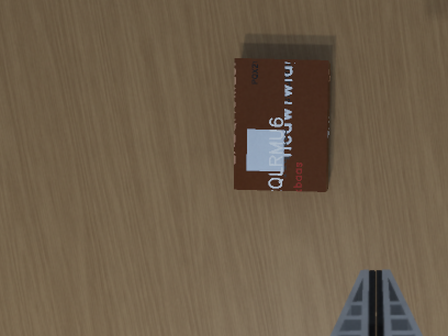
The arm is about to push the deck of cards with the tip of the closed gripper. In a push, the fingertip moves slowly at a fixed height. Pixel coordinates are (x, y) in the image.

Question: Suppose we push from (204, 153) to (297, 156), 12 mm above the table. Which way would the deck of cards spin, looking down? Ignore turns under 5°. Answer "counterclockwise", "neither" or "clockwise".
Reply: counterclockwise
